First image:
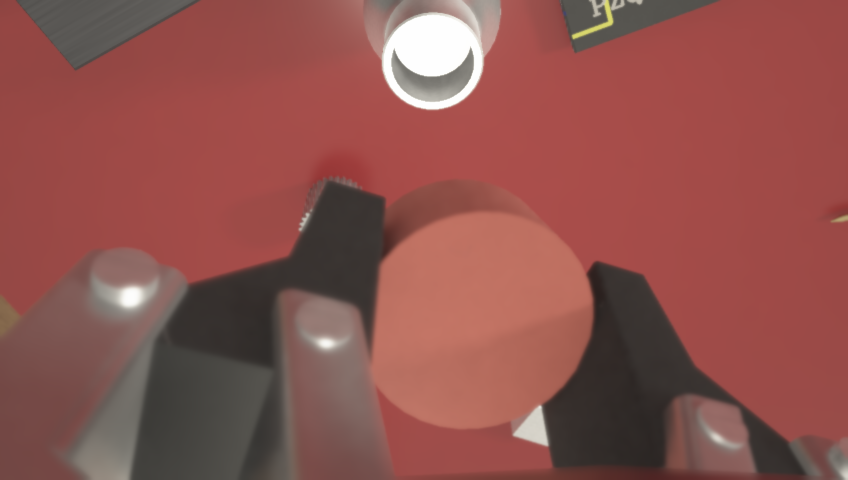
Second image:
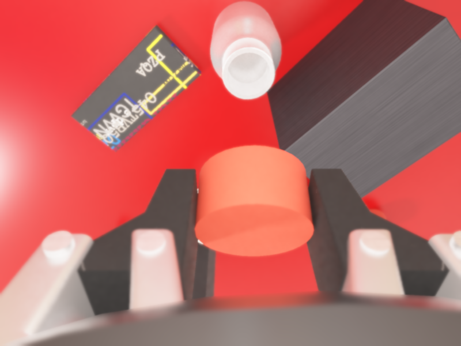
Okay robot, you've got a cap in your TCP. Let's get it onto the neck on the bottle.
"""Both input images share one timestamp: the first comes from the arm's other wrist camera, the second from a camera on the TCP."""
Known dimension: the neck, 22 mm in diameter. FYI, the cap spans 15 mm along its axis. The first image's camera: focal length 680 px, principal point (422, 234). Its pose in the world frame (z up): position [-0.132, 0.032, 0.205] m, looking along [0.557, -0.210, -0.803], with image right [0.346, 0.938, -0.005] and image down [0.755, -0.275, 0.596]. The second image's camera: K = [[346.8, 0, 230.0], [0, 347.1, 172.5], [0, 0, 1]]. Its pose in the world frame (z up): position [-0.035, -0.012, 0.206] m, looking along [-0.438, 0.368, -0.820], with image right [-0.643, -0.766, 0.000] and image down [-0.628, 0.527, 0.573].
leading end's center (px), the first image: (455, 276)
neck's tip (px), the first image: (432, 63)
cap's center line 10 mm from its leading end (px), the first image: (469, 308)
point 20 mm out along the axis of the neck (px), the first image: (433, 105)
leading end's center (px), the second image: (252, 178)
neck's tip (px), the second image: (248, 74)
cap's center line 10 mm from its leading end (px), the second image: (253, 214)
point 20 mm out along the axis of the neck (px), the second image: (251, 93)
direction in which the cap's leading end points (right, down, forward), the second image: [0.02, -0.82, 0.58]
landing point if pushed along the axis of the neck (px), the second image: (243, 77)
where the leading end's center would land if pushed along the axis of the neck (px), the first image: (444, 61)

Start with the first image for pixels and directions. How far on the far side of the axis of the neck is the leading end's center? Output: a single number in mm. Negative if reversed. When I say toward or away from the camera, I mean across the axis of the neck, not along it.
-0.4

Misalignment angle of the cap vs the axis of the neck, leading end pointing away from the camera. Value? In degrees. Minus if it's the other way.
17.9

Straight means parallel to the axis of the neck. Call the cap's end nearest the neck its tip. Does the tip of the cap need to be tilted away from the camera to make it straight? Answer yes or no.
no

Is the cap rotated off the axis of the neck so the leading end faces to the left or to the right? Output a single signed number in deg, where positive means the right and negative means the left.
-8.3

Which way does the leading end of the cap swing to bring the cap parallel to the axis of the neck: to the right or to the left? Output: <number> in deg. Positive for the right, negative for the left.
8.3

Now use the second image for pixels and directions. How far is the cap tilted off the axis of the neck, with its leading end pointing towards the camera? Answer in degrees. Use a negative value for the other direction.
19.4

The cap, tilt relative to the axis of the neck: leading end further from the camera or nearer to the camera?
nearer
